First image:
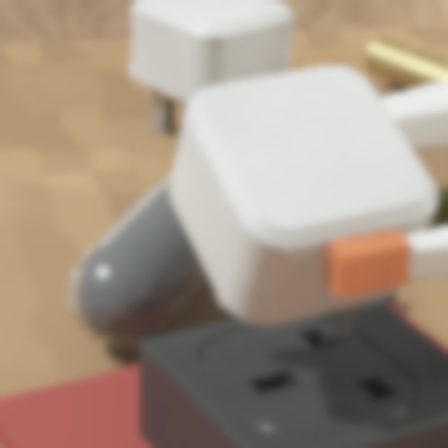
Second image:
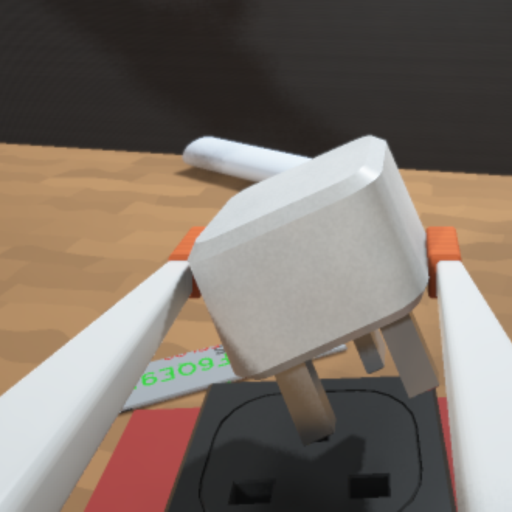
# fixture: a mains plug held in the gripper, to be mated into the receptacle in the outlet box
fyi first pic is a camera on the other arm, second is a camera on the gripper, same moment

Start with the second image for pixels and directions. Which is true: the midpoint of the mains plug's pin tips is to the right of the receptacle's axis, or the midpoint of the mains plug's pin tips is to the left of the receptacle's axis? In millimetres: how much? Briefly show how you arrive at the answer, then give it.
Tip at (375, 382), receptacle at (314, 451)
Gap along the axis ≈ 12.6 mm
Pushed straight in, it lands at (375, 442)
Its miss has a component of 61.4 px to the right
Scale that way ≈ 4.89 px/mm
Offset = 61.4 / 4.89 = 12.6 mm
Answer: Right, 12.6 mm
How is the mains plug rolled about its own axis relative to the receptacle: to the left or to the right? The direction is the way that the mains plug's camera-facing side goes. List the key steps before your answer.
Across its tip, its midline runs from (313, 410) to (438, 354)
Matched to the receptacle, that would run from (312, 412) to (437, 352)
So it's rolled about 4° to the left
Answer: Left
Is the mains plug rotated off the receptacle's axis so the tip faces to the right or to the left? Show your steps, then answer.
Tip at (375, 382)
30 mm back along its center line: (318, 246)
If it were straight, that would be at (375, 237)
The difference has a component of 57.4 px to the left
At about 4.81 px/mm, that's 57.4 / 4.81 = 11.9 mm
Its top leans asin(11.9 / 30) = 23° that way, so its tip points to the right
Answer: Right
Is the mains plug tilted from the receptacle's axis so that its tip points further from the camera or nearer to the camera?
Nearer
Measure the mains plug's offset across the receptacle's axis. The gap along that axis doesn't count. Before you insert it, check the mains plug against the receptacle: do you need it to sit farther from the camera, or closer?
Closer
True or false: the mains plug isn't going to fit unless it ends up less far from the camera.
True
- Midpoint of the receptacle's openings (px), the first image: (306, 373)
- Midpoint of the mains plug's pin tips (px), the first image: (271, 293)
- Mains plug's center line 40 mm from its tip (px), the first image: (309, 159)
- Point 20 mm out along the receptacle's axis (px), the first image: (312, 285)
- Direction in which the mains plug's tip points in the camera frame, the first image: [-0.25, 0.71, 0.66]
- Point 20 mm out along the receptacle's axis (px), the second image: (314, 353)
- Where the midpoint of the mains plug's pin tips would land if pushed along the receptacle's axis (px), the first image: (268, 346)
